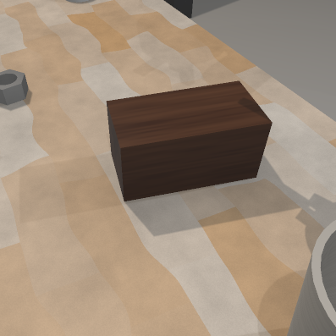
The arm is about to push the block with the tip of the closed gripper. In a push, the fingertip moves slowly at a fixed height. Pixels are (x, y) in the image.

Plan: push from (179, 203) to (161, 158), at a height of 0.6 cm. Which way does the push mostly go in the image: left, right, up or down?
up

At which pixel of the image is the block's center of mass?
(182, 140)

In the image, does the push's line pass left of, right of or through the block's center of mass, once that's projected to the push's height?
Left of it

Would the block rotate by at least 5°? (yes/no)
yes
